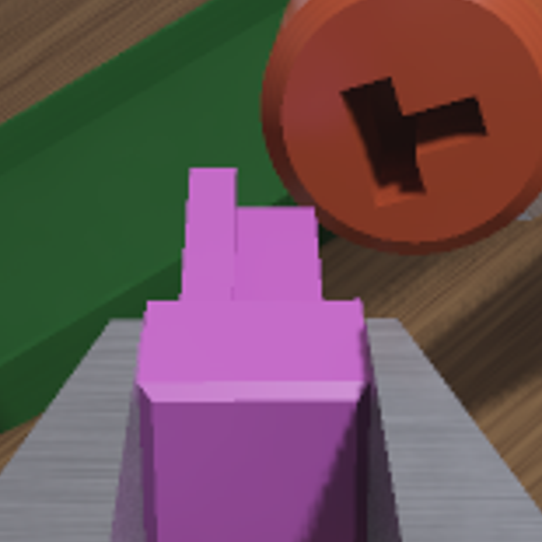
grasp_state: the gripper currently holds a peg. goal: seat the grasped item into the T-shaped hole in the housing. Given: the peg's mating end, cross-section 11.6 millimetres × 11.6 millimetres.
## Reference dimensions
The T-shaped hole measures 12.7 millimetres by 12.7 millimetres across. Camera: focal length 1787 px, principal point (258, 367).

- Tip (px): (253, 223)
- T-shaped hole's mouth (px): (419, 133)
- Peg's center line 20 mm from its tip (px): (254, 317)
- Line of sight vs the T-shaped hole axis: 19°
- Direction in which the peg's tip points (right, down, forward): [-0.01, -0.47, 0.88]
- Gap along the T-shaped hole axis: 12 mm
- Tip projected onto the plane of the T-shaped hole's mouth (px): (265, 180)
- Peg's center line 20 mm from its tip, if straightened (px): (228, 309)
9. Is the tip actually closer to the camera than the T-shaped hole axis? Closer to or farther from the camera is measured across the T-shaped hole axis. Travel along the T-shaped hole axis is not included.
No
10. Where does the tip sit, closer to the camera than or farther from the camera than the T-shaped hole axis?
Farther
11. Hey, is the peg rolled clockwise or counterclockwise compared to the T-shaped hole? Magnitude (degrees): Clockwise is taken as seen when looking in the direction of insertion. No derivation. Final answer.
18° clockwise
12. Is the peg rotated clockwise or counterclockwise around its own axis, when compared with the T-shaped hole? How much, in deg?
18° clockwise
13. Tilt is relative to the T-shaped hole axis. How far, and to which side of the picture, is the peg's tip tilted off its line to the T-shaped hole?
6° to the left
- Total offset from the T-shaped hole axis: 16 mm
